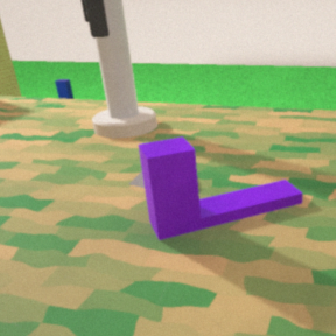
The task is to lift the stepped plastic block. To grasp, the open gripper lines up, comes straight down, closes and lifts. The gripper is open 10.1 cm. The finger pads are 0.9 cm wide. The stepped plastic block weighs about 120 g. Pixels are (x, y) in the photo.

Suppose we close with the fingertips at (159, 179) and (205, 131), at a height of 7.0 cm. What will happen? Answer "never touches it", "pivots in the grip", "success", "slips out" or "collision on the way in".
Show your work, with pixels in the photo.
Way in: clear.
The fingers overlap it by 0.3 cm from their tips.
They meet a corner or a slope.
That's too steep for friction to hold.
Answer: slips out
